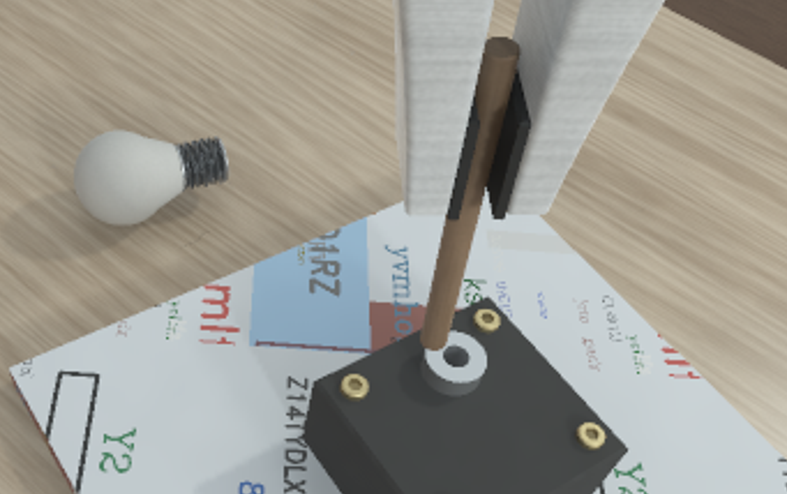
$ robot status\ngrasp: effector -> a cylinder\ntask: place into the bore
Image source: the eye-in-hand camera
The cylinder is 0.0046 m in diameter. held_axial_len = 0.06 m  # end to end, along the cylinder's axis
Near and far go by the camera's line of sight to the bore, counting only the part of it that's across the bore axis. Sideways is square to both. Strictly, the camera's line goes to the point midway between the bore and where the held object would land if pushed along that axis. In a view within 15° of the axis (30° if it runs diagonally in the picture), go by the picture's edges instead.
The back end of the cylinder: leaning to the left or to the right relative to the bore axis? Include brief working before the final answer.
Tip at (433, 340)
50 mm back along its center line: (486, 110)
If it were straight, that would be at (518, 112)
The difference has a component of 30.3 px to the left
At about 7.88 px/mm, that's 30.3 / 7.88 = 3.8 mm
Its back end leans asin(3.8 / 50) = 4° that way, so its tip points to the right
So: Left
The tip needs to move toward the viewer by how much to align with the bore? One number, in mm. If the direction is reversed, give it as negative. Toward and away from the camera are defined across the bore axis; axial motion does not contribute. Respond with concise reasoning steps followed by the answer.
Tip at (433, 340), bore at (456, 356)
Gap along the axis ≈ 12.8 mm
Pushed straight in, it lands at (418, 381)
Its miss has a component of 37.0 px toward the viewer
Scale that way ≈ 4.28 px/mm
Offset = 37.0 / 4.28 = 8.6 mm
So: -8.6
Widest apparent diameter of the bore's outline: 27 px
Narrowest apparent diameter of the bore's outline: 21 px
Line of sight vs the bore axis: 38 deg
